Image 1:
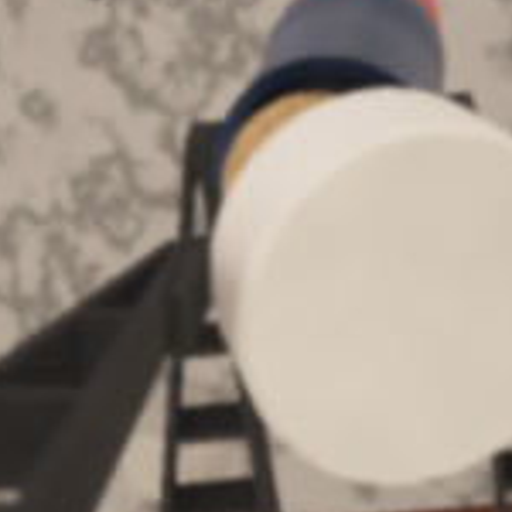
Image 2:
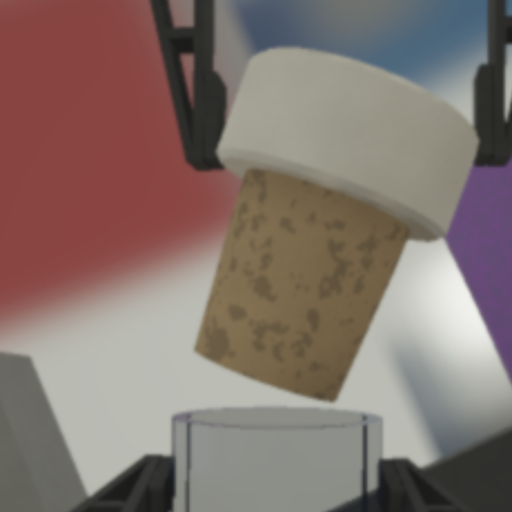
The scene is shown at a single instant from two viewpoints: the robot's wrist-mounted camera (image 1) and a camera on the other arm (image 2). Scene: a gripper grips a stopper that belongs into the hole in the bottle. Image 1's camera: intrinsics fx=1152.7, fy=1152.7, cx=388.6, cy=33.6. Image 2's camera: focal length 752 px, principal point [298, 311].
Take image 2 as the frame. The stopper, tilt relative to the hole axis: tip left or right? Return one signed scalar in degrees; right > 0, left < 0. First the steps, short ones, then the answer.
Tip at [265, 374]
30 mm back along its center line: [331, 192]
If it were straight, that would be at [267, 182]
The difference has a component of 64.0 px right
At about 6.42 px/mm, that's 64.0 / 6.42 = 10.0 mm
Its rear end leans asin(10.0 / 30) = 19° that way, so its tip points left
Answer: -19
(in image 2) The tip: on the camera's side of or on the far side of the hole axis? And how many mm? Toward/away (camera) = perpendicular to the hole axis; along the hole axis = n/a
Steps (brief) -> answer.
Image 2: tip at [265, 374], hole at [277, 416]
Image 1: tip at [310, 179], hole at [328, 170]
Let g be the gap along the axis, d the offset away from image 2's camera, and s the offset to the right in image 2
s ≈ -2.0 mm
In image 2 it looks 6.4 mm out along the axis: 0.99 g + 0.1 d = 6.4
In image 1 it looks 1.8 mm out along the axis: 0.28 g - 0.89 d - 0.35 s = 1.8
Solving: g = 6.4 mm, d = 0.8 mm
Answer: 0.8 mm to the far side
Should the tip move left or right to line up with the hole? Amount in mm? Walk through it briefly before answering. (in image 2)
Tip at [265, 374], hole at [277, 416]
Gap along the axis ≈ 6.4 mm
Pushed straight in, it lands at [264, 415]
Its miss has a component of 12.8 px left
Scale that way ≈ 6.48 px/mm
Offset = 12.8 / 6.48 = 2.0 mm
Answer: 2.0 mm right
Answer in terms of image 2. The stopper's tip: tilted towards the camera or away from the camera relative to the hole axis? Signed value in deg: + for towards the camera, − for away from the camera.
-4
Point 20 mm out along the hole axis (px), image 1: [317, 215]
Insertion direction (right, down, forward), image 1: [0.02, -0.16, 0.99]
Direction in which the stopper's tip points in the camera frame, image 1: [-0.32, -0.17, 0.93]
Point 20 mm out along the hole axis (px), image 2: [279, 286]
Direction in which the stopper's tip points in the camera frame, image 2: [-0.34, 0.94, 0.02]
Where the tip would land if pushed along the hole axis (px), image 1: [313, 166]
